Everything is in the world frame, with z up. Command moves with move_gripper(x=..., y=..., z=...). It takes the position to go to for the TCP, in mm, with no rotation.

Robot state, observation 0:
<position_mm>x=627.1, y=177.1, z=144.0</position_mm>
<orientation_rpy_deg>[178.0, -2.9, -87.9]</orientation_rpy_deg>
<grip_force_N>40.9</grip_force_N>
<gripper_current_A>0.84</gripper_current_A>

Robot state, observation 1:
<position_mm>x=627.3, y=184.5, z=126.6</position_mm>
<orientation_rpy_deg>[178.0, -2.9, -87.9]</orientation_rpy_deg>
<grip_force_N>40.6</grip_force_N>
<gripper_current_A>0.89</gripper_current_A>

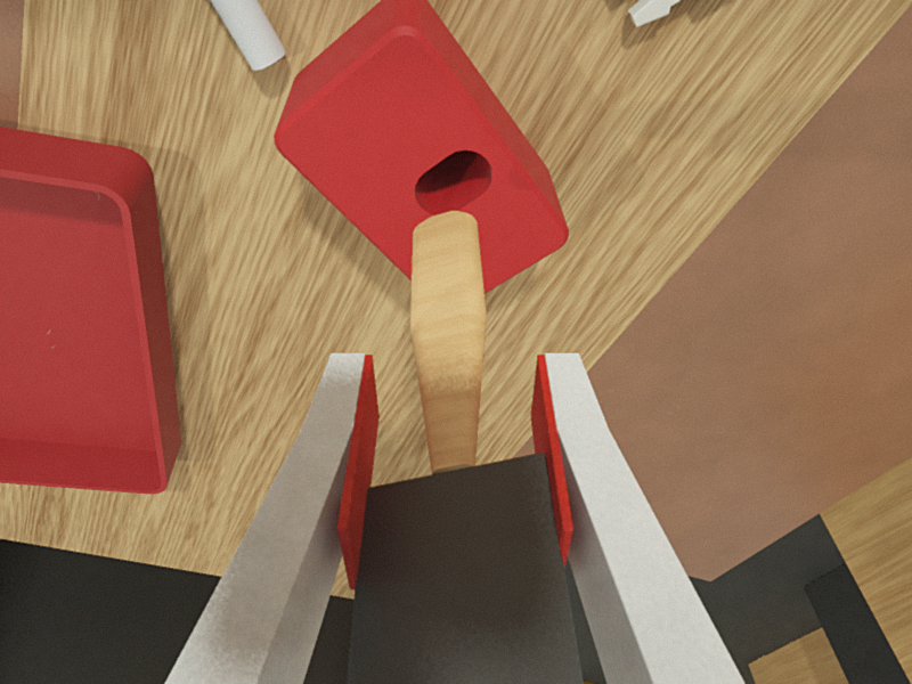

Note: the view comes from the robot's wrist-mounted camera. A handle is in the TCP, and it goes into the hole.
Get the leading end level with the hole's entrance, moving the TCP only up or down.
move_gripper(x=627.3, y=184.5, z=100.7)

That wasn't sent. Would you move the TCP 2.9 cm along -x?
move_gripper(x=598.3, y=184.5, z=126.6)

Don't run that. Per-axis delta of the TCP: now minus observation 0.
x=0.2, y=7.4, z=-17.4

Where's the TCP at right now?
x=627.3, y=184.5, z=126.6
